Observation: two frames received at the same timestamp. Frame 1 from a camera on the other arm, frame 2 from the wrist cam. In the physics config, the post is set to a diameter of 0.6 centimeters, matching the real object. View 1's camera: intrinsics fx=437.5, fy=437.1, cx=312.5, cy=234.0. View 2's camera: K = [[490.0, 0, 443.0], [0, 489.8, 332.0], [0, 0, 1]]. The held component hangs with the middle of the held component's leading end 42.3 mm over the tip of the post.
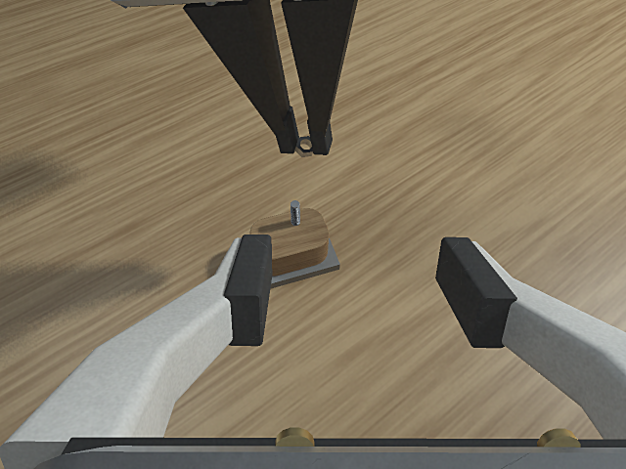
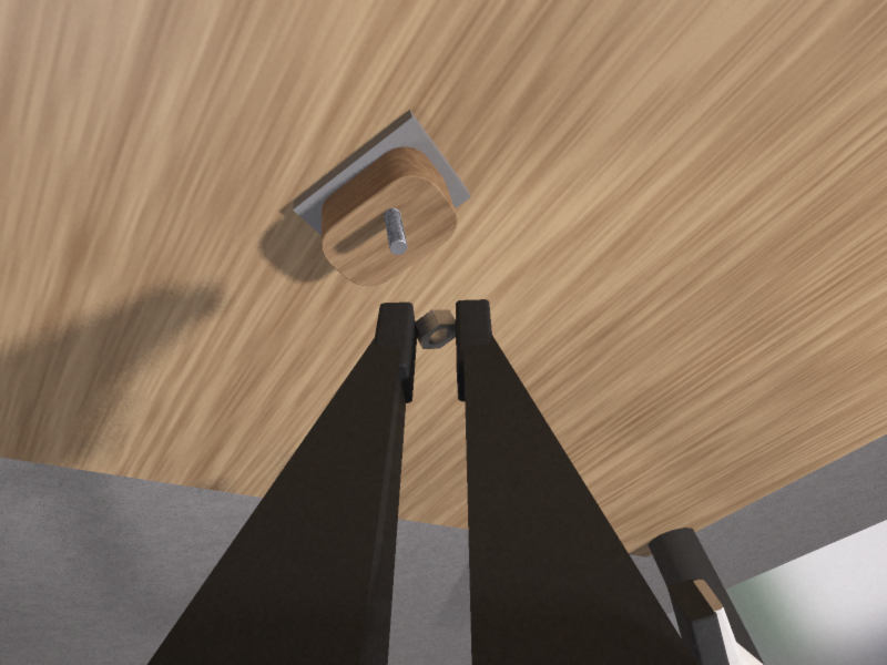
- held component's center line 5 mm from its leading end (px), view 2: (439, 336)
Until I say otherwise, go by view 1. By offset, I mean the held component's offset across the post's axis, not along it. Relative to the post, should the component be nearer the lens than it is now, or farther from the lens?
Nearer
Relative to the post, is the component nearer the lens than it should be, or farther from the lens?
Farther
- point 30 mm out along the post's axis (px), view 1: (293, 171)
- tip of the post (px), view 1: (295, 203)
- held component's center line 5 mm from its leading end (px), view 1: (306, 144)
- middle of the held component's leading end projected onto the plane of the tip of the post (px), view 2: (410, 229)
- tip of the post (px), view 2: (398, 247)
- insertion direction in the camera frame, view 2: [-0.17, -0.70, 0.69]
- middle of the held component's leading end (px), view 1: (304, 149)
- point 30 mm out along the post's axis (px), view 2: (410, 309)
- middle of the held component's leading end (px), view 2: (431, 321)
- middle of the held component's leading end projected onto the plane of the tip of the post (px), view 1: (304, 197)
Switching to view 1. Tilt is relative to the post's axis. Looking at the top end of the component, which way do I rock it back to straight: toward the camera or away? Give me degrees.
Away from the camera, 14°
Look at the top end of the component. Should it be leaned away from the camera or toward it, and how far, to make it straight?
Away from the camera, 14 degrees
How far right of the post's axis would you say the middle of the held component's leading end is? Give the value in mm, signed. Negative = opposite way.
6.0
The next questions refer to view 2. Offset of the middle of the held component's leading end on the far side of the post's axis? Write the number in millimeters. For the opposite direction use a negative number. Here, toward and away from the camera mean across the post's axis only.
-5.9
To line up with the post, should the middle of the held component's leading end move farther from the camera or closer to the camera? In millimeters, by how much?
farther, 5.9 mm
